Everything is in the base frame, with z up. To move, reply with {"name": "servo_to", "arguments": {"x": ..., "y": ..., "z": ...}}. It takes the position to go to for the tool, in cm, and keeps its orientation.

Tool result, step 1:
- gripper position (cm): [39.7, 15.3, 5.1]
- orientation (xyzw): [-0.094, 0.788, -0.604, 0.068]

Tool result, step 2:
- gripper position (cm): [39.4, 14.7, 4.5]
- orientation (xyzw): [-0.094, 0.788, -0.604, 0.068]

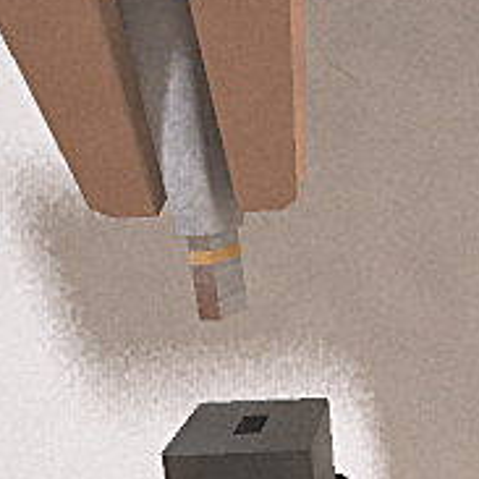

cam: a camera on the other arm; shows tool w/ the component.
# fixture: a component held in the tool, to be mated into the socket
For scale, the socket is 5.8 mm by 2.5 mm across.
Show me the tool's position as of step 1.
[39.7, 15.3, 5.1]

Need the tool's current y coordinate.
14.7

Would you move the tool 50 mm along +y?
{"name": "servo_to", "arguments": {"x": 39.4, "y": 19.7, "z": 4.5}}
